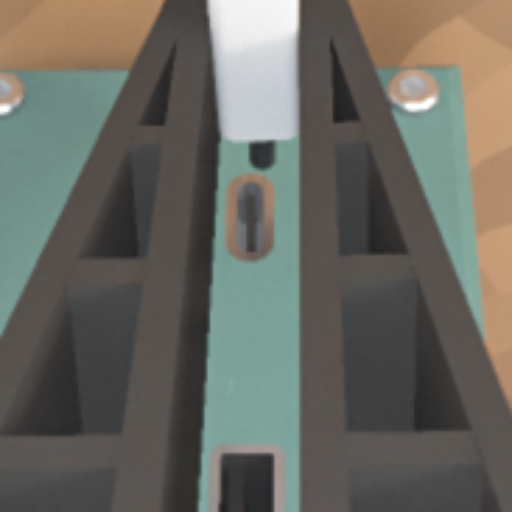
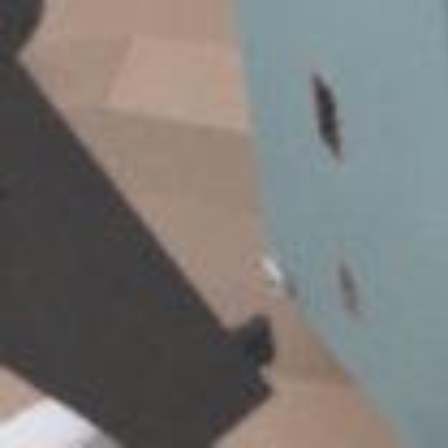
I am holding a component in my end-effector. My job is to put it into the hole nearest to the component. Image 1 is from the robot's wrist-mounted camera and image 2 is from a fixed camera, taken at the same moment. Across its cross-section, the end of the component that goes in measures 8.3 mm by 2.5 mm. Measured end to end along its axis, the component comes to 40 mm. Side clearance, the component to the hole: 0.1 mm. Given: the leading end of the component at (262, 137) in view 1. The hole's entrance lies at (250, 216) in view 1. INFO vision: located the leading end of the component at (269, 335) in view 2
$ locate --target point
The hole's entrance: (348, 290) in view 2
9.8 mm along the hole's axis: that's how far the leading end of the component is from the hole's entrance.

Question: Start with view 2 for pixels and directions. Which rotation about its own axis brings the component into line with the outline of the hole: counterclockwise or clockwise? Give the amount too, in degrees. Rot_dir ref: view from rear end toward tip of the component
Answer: 0°
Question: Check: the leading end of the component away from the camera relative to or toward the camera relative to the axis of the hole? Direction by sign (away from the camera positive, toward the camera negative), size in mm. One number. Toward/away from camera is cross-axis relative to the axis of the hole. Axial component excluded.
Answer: +2.8
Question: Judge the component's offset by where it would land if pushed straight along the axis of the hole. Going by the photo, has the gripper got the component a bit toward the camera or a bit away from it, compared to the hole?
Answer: A bit away from the camera, 2.8 mm.
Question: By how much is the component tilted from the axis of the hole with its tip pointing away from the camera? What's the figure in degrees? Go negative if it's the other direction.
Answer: 0
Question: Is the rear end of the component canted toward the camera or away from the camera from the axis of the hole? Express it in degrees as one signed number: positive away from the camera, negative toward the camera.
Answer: 0
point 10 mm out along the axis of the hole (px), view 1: (247, 156)
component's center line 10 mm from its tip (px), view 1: (259, 70)
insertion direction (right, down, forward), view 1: [0.02, 0.65, 0.76]
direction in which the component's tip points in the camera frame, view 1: [0.03, 0.66, 0.75]
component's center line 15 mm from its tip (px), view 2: (154, 400)
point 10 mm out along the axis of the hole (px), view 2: (272, 331)
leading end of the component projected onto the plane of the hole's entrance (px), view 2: (343, 295)
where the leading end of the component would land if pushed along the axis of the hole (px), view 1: (264, 196)
